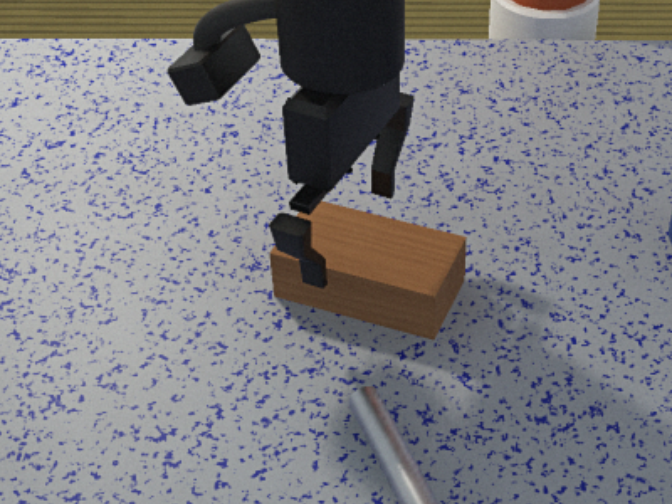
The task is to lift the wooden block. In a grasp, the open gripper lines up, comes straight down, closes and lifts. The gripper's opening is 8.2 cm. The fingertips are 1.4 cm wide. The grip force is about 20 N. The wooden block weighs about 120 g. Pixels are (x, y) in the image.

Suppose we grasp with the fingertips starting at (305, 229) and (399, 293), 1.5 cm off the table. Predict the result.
A finger hits the wooden block on the way in.
